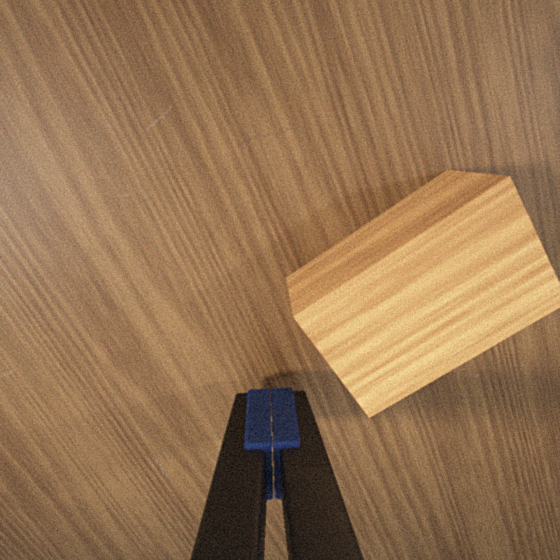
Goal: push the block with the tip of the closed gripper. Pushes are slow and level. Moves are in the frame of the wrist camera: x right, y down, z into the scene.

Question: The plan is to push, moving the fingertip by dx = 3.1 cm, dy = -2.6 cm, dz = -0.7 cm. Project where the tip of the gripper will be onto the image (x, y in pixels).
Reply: [374, 336]

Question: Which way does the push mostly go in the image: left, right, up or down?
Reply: right

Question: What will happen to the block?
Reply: It slides, and turns counterclockwise by about 20° (seen from above).
